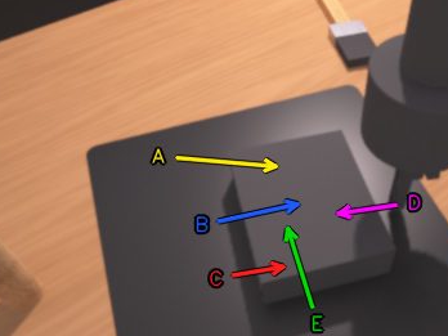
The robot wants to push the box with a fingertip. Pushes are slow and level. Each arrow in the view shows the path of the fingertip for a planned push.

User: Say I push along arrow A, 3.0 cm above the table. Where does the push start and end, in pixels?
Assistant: From (177, 157) to (275, 166)

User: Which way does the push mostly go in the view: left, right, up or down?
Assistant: right

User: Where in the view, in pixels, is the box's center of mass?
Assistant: (306, 210)

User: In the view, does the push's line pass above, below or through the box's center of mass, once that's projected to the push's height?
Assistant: Above it

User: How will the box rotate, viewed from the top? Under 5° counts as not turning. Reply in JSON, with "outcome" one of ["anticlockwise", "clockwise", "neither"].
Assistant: {"outcome": "clockwise"}
